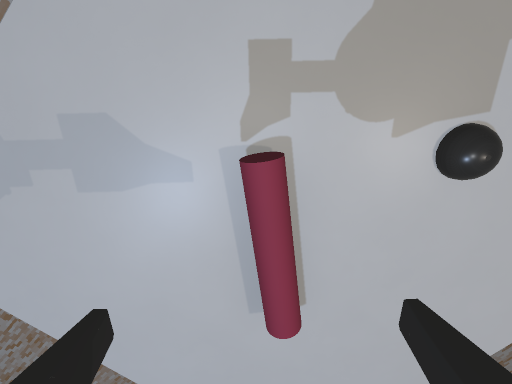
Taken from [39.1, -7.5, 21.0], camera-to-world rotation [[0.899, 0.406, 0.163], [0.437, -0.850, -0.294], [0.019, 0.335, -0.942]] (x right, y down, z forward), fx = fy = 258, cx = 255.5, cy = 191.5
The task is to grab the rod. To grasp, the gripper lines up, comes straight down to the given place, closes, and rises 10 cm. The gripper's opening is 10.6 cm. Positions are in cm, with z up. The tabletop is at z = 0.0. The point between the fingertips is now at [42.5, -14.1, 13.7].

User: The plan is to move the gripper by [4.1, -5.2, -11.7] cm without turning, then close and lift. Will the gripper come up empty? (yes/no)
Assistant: no
